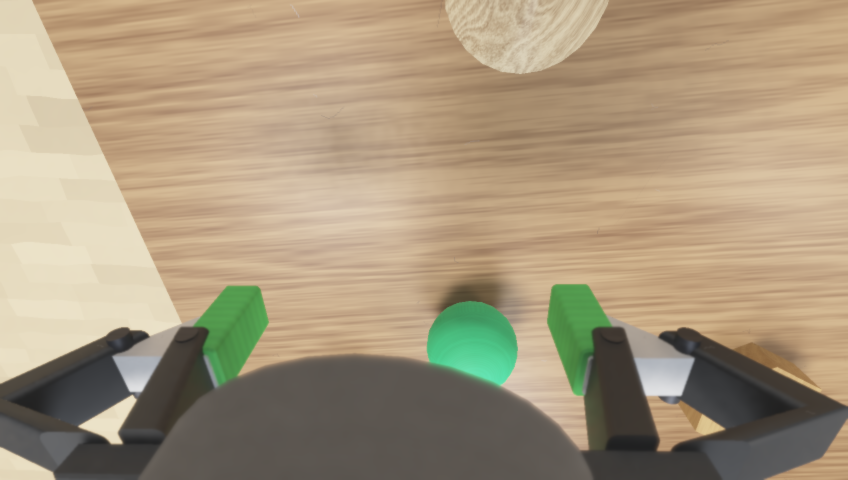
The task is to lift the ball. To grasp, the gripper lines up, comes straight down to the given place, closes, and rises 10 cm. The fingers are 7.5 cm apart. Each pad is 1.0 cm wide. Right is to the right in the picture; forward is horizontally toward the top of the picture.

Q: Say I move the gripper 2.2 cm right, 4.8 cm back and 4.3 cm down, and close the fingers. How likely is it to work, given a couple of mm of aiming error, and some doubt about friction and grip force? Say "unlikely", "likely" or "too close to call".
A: likely

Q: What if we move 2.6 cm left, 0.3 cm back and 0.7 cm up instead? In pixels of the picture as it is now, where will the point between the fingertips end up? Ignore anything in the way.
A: (299, 327)

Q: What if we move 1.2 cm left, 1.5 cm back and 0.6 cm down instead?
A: (367, 331)

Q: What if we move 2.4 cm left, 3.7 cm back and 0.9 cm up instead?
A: (323, 424)

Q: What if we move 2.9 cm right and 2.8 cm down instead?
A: (501, 255)
